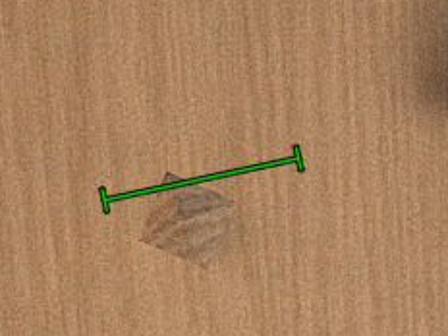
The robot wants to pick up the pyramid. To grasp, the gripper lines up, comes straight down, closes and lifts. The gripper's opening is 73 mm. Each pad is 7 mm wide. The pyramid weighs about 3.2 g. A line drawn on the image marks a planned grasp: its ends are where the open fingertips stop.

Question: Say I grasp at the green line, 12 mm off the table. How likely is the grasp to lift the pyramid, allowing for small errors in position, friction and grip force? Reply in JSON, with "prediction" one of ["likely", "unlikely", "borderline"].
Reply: {"prediction": "unlikely"}
